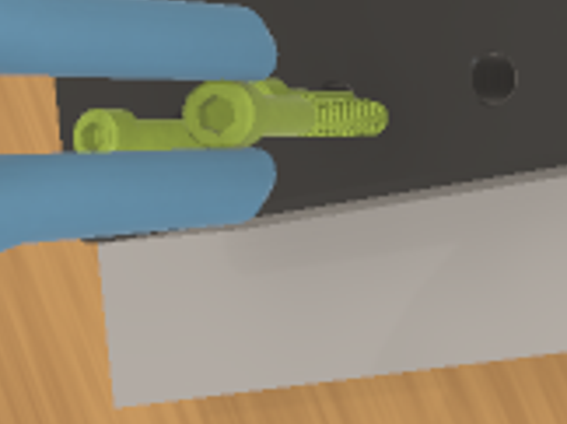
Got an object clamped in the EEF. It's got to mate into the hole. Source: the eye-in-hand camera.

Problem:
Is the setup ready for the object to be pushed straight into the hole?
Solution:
Not yet. Tilt the object's tail end 18° farther from the camera, pivoting on its leading end. Move the object 3.5 mm up in the image and 11.3 mm closer to the camera. Then slide it straight in.
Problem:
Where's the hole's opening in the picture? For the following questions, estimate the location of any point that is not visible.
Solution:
[491, 78]
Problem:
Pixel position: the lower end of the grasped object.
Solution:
[370, 118]
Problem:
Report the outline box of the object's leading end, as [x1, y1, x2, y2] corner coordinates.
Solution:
[352, 100, 388, 135]
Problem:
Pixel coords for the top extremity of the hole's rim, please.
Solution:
[491, 52]
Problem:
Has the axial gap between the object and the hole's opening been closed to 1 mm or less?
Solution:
Yes
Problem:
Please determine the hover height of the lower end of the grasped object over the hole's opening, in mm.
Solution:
0.6 mm
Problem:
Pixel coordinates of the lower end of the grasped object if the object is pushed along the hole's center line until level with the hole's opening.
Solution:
[375, 118]
